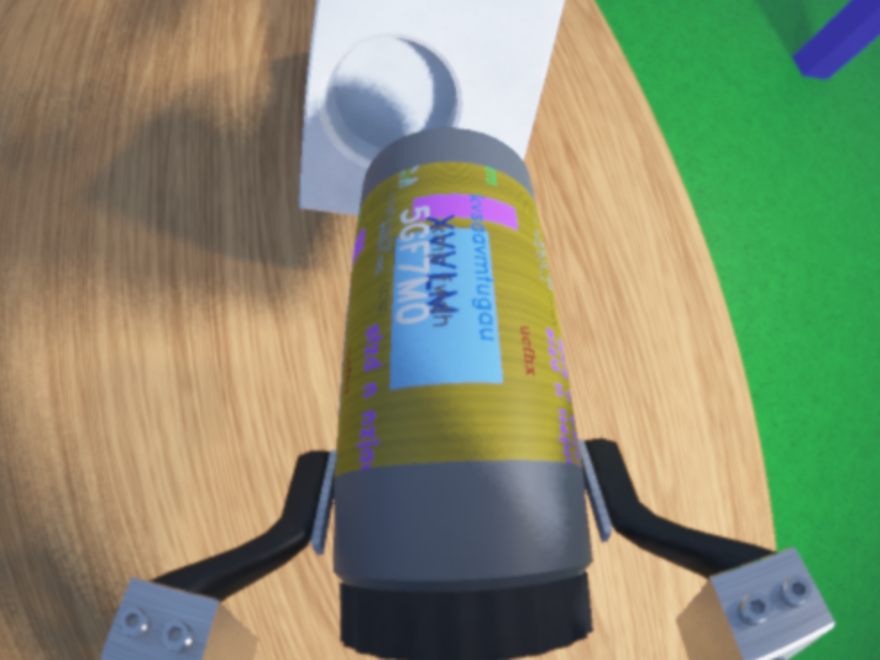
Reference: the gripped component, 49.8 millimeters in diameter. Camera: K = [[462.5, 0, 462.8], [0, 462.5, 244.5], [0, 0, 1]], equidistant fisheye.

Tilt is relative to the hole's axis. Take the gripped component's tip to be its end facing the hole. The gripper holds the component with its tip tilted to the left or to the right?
The tip is tilted to the left.
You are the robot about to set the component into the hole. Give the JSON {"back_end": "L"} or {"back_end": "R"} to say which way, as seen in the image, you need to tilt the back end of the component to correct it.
{"back_end": "L"}
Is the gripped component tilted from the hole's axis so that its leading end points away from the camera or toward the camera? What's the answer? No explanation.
toward
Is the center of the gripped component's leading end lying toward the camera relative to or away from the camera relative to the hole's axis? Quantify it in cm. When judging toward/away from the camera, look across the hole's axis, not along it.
0.89 cm away
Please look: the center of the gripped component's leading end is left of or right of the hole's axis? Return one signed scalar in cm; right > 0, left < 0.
2.39
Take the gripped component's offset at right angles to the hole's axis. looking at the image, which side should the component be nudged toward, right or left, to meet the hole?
left
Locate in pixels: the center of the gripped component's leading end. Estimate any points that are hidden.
(447, 190)
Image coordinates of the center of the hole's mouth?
(389, 104)
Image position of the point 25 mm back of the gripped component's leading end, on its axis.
(449, 257)
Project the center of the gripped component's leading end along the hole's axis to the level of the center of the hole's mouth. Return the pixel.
(445, 135)
